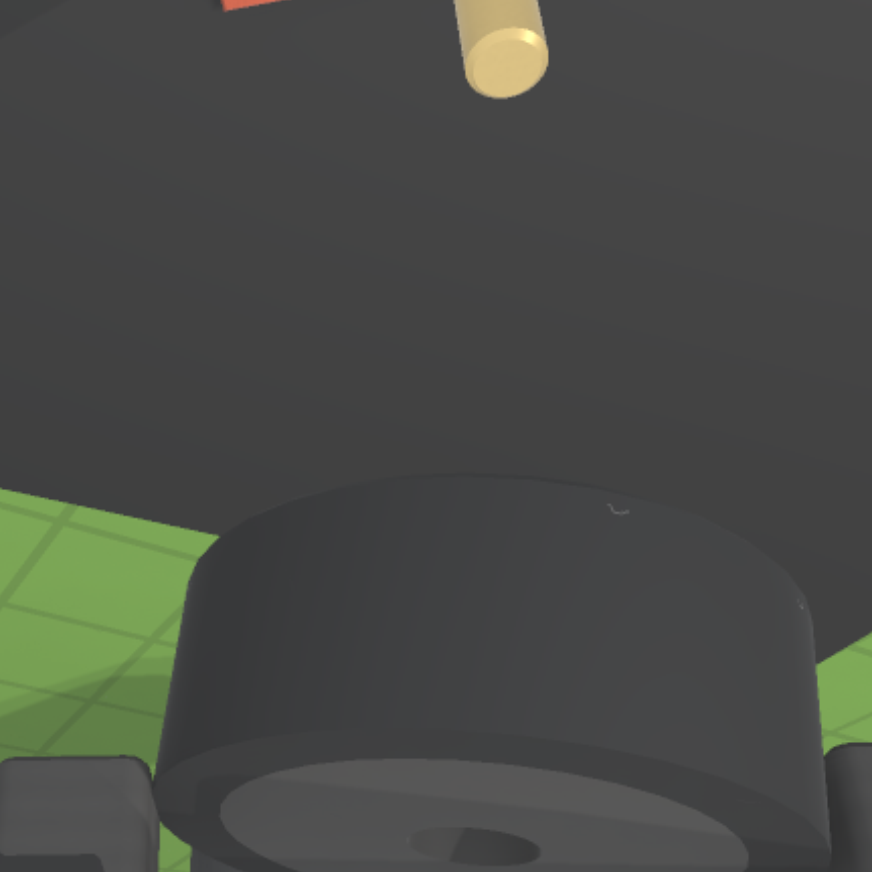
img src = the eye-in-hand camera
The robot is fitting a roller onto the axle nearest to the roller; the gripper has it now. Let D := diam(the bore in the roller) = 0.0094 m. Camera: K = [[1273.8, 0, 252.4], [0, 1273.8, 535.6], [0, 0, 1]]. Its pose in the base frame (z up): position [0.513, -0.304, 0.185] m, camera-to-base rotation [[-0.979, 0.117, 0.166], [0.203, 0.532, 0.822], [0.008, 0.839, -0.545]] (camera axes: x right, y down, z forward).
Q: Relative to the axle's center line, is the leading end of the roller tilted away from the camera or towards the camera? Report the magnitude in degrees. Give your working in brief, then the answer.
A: If it were straight, the roller would be seen about 62° from end-on
It's seen about 65° from end-on
Its rear end leans 65 - 62 = 3° away from the camera, so its leading end points towards the camera
So: 3° towards
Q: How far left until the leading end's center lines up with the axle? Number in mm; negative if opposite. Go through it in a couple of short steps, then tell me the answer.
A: Leading end at (484, 626), axle at (507, 68)
Gap along the axis ≈ 67.6 mm
Pushed straight on, it lands at (416, 65)
Its miss has a component of 89.7 px left
Scale that way ≈ 9.69 px/mm
Offset = 89.7 / 9.69 = 9.3 mm
So: -9.3
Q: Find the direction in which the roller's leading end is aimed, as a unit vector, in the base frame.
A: [-0.15, -0.05, -0.99]
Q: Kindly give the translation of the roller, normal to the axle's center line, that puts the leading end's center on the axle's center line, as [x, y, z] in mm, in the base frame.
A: [-9.4, 2.5, 0.0]
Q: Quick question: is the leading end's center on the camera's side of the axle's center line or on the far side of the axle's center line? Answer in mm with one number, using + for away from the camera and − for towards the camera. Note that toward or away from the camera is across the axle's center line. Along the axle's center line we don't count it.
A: -3.0
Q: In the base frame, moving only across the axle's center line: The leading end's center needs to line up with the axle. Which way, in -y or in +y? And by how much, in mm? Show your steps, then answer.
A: Move right ≈ 9.3 mm, along [-1.00, -0.06, 0.00]
Move away from the camera ≈ 3.0 mm, along [-0.06, 1.00, 0.00]
y: 9.3 × -0.06 + 3.0 × 1.0 = 2.4 mm
So: 2.4 mm +y
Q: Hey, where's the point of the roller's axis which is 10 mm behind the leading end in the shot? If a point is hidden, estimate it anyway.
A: (478, 750)
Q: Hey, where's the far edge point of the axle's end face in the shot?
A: (510, 95)
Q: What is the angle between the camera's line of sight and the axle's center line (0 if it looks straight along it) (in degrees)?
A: 38
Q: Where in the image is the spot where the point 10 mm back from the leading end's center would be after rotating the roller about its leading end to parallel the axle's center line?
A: (499, 747)
